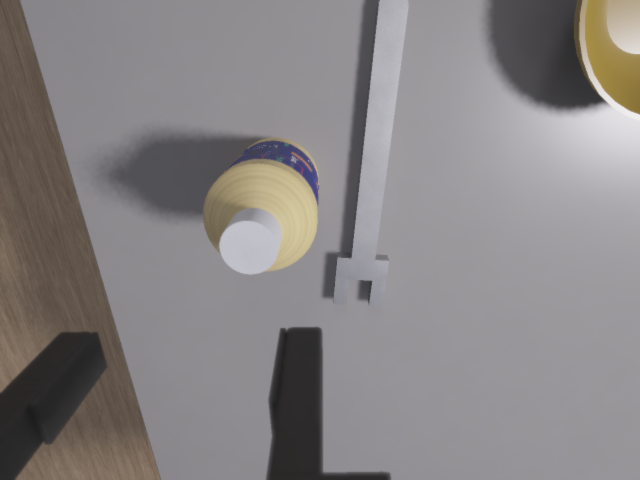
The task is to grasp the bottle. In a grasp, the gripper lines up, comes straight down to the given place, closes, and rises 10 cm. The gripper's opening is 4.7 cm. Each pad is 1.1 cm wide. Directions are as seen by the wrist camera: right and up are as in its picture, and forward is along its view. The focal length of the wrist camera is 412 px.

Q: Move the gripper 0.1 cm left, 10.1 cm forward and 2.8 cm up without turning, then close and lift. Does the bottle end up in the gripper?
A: Yes

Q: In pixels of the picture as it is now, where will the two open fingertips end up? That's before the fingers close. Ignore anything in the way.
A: (205, 241) and (298, 238)

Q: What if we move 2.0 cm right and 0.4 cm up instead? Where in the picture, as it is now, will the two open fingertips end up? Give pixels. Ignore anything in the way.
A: (180, 332) and (359, 328)

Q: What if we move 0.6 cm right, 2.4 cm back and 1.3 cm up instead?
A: (72, 315) and (301, 310)

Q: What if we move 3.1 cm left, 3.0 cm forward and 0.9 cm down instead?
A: (58, 352) and (197, 350)

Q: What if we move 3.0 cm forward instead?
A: (150, 325) and (289, 322)

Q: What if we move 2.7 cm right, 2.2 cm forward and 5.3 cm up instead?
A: (225, 164) and (374, 160)

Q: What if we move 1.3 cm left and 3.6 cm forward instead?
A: (119, 322) and (253, 319)

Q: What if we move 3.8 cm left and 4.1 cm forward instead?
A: (57, 319) and (186, 316)
